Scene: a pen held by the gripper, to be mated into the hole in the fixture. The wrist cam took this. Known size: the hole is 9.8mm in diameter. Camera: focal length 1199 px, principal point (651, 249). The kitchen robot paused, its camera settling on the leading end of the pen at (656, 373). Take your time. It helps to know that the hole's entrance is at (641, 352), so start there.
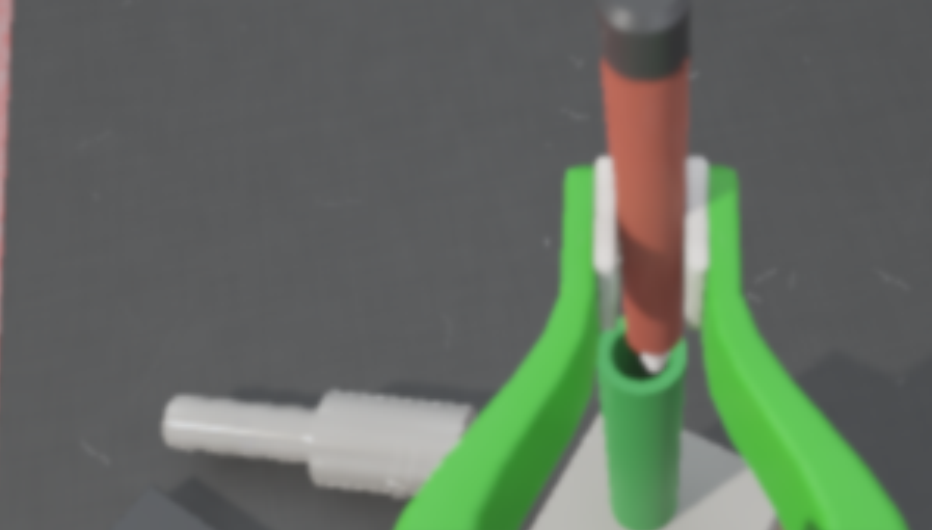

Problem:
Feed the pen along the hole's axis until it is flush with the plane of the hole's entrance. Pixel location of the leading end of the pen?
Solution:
(656, 388)
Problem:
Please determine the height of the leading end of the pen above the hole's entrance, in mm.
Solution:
6
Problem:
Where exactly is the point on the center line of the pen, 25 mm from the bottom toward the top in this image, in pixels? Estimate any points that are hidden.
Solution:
(654, 310)
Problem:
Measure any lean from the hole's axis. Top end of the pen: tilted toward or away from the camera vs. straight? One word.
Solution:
toward
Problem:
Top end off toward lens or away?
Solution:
toward
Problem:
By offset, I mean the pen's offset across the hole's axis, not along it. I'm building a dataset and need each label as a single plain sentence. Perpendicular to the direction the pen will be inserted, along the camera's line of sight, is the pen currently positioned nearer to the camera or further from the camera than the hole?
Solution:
It is positioned nearer to the camera.
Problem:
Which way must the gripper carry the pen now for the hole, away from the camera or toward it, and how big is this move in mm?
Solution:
Away from the camera, 6 mm.
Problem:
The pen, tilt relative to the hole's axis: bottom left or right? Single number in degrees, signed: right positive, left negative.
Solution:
1
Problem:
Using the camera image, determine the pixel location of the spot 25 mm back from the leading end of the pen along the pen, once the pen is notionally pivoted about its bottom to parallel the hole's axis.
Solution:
(656, 296)
